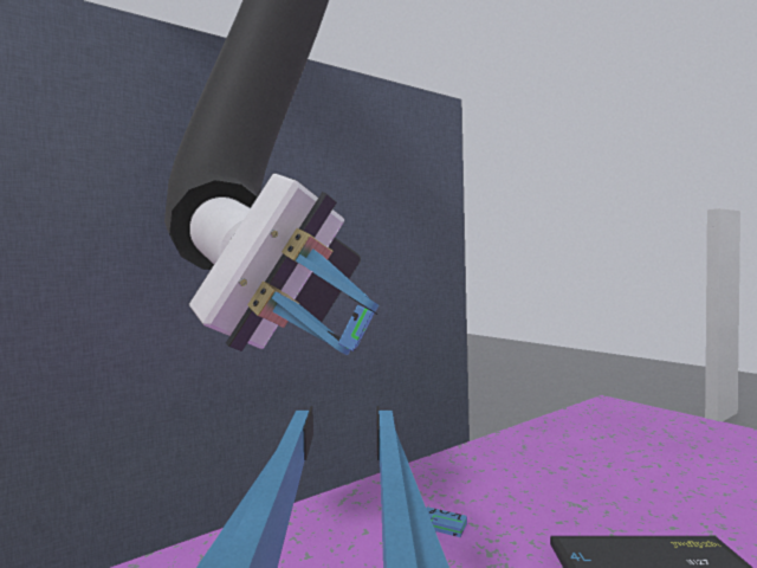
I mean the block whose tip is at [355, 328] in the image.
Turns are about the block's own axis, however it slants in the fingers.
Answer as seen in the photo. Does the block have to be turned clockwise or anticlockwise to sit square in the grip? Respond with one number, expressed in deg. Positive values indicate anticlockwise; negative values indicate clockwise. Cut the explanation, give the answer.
-6
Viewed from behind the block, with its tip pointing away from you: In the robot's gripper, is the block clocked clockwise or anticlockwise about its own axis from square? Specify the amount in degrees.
clockwise, 6°
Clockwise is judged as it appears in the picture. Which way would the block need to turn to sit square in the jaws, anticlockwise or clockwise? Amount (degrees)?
clockwise, 6°
